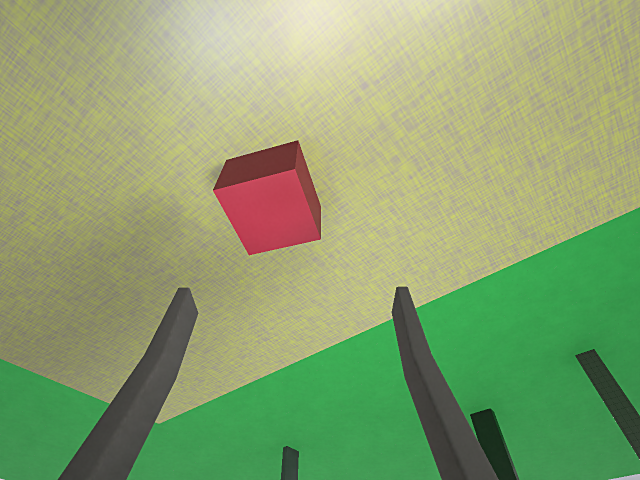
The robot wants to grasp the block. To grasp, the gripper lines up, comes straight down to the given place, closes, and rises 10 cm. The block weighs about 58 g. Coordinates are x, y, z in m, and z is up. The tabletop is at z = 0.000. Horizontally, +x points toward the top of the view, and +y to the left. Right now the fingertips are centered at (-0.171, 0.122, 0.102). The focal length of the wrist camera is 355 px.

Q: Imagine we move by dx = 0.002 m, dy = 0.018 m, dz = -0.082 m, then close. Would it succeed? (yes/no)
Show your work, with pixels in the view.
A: Open fingertips: (201, 180) and (335, 180)
Their height above the table: 0.020 m
Way in: clear.
The fingers overlap it by 0.013 m from their tips.
Width at the pads: 0.046 m
Once gripped, the pads press on it about 5° from head-on.
Weight: about 58 g
Center of mass: (272, 199), 0.015 m horizontally from the middle of where it's gripped
The pads can hold that.
Answer: yes
